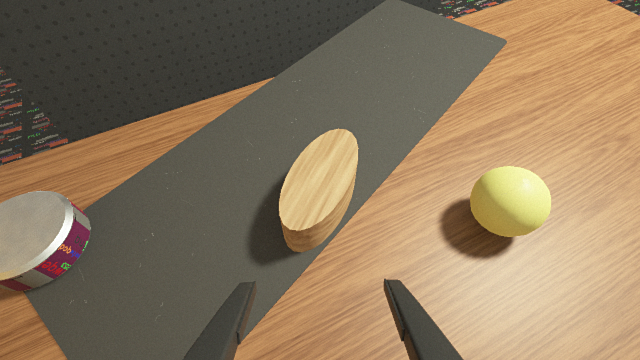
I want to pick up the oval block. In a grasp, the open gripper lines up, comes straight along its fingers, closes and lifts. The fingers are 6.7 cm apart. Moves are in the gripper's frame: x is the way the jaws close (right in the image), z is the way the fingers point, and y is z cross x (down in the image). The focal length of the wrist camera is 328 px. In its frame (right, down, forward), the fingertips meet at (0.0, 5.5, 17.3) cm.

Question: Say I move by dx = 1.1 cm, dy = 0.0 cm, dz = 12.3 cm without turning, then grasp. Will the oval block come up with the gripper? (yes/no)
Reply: no

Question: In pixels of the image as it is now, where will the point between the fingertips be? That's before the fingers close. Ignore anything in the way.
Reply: (331, 207)

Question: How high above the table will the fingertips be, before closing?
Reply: 3.3 cm

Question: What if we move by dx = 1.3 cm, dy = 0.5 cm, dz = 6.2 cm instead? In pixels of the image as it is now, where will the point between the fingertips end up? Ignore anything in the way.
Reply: (338, 242)

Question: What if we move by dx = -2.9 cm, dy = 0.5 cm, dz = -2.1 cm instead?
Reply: (258, 320)
